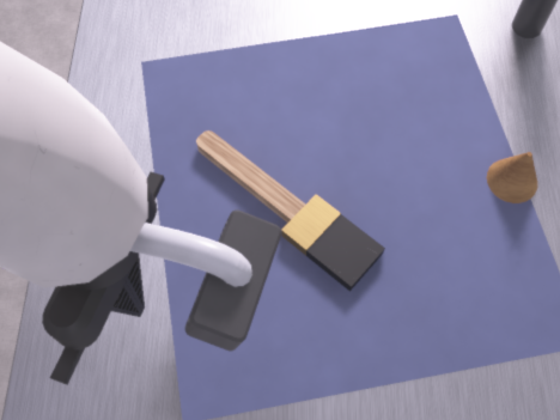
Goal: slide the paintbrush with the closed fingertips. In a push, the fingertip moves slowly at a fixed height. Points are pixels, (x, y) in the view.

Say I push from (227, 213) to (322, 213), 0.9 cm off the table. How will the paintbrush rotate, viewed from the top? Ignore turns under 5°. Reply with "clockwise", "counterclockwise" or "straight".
straight
